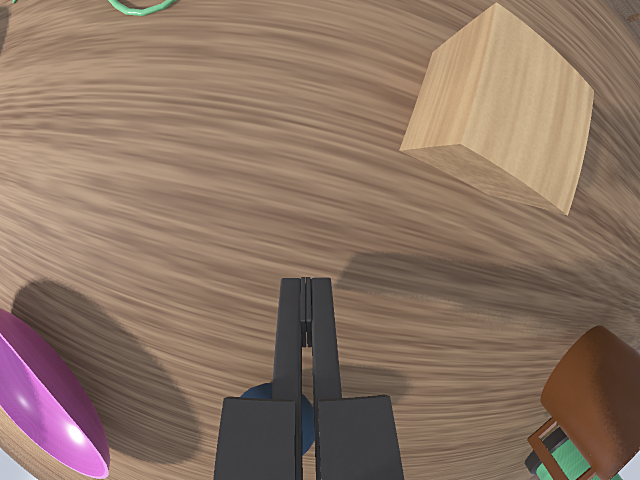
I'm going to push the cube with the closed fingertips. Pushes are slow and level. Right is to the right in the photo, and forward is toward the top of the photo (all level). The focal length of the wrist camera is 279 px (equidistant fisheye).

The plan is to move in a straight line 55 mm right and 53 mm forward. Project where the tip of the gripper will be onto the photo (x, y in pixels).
[459, 145]

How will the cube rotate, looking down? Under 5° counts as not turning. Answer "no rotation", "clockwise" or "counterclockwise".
no rotation

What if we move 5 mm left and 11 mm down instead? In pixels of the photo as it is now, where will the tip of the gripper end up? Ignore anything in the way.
[292, 279]

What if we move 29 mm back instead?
[307, 354]

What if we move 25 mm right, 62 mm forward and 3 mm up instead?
[383, 111]
